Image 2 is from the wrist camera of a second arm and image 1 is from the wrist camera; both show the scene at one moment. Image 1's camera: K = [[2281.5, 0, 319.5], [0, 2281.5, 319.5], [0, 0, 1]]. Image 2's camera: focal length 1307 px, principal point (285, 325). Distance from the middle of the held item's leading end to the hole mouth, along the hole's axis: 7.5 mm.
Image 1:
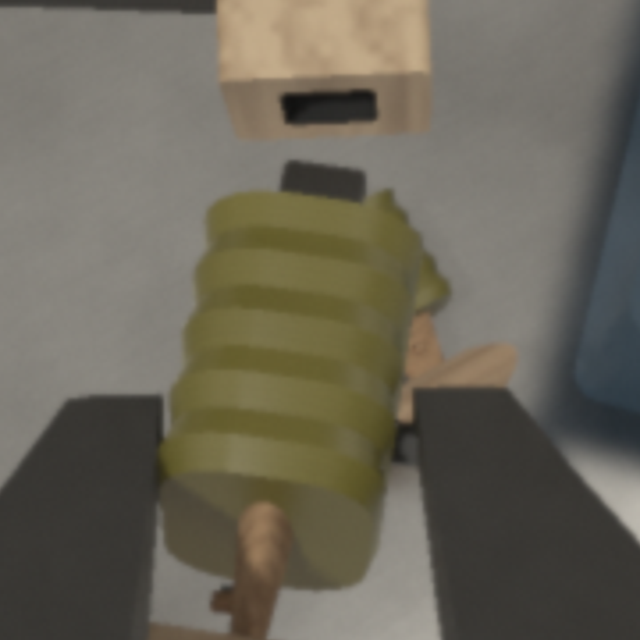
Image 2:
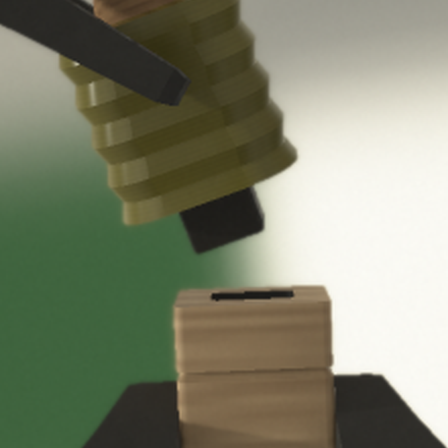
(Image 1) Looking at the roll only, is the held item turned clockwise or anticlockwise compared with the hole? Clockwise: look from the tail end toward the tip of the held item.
Clockwise
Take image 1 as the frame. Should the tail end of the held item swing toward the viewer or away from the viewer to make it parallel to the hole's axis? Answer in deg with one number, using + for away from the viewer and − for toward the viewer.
18
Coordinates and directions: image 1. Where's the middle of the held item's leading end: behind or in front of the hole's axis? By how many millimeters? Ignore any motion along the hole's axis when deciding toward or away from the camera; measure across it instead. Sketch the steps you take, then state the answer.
Image 1: tip at (324, 193), hole at (329, 108)
Image 2: tip at (231, 236), hole at (252, 295)
Let g be the gap along the axis, d the offset away from image 1's camera, and s the offset to the right in image 1
s ≈ -0.7 mm
In image 1 it looks 6.6 mm out along the axis: 0.97 g + 0.26 d = 6.6
In image 2 it looks -2.3 mm across the axis (right is positive): 1.0 d + 0.03 s = -2.3
Solving: g = 7.4 mm, d = -2.3 mm
=> 2.3 mm in front
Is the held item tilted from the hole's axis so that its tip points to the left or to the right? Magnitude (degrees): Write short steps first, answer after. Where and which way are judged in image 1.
Tip at (324, 193)
30 mm back along its center line: (262, 548)
If it were straight, that would be at (338, 580)
The difference has a component of 71.8 px to the left
At about 13.54 px/mm, that's 71.8 / 13.54 = 5.3 mm
Its tail end leans asin(5.3 / 30) = 10° that way, so its tip points to the right
=> 10 degrees right
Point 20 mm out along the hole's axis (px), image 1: (338, 356)
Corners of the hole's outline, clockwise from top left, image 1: (277, 93), (376, 88), (378, 122), (285, 126)
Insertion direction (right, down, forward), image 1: [-0.03, -0.99, 0.17]
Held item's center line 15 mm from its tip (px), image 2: (186, 122)
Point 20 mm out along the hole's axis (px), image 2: (245, 133)
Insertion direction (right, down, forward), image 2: [0.04, 0.99, 0.16]
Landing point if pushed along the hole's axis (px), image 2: (233, 296)
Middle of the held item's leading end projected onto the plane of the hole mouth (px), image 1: (321, 100)
